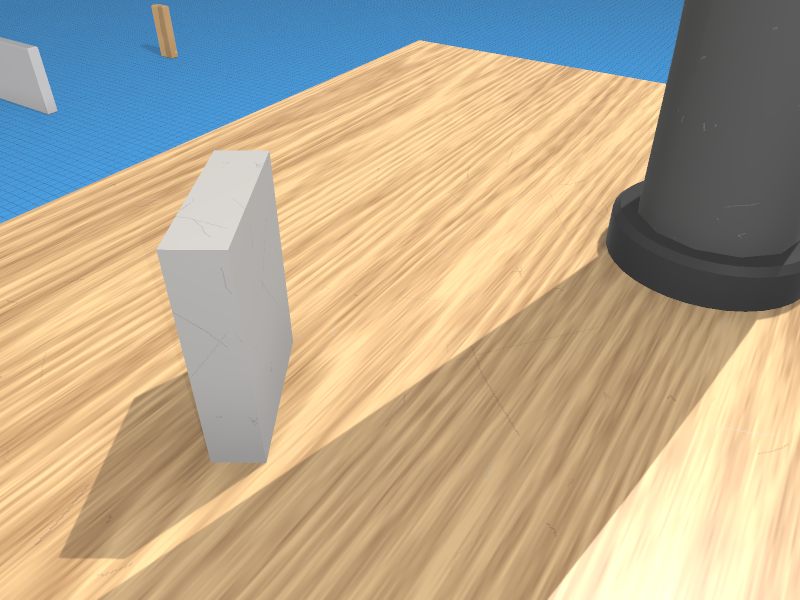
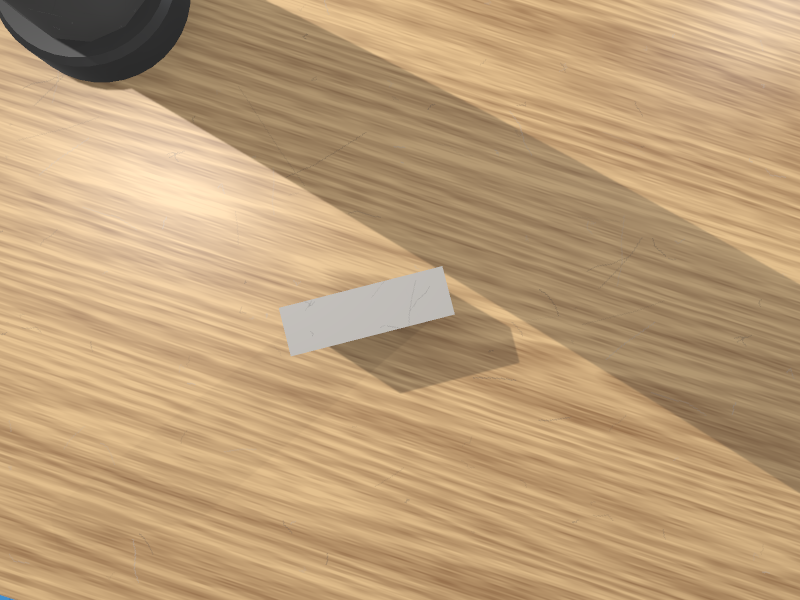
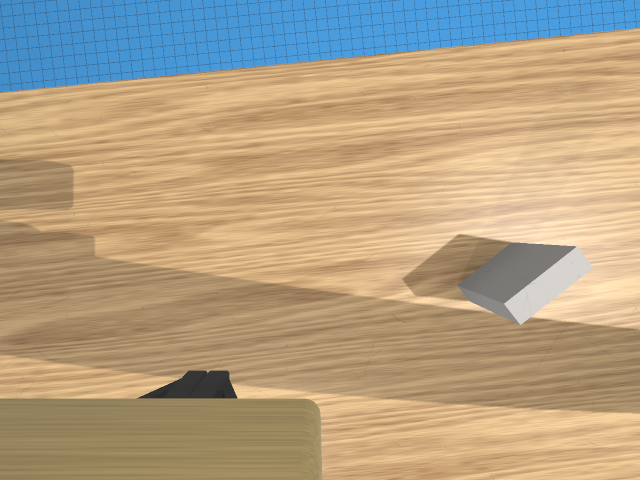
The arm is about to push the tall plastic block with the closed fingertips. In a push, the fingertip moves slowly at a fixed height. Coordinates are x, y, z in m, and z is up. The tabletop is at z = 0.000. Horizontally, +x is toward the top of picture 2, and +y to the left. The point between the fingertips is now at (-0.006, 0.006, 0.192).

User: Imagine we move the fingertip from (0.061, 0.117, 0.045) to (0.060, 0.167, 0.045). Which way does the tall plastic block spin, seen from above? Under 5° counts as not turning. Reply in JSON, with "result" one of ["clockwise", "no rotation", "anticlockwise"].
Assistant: {"result": "anticlockwise"}
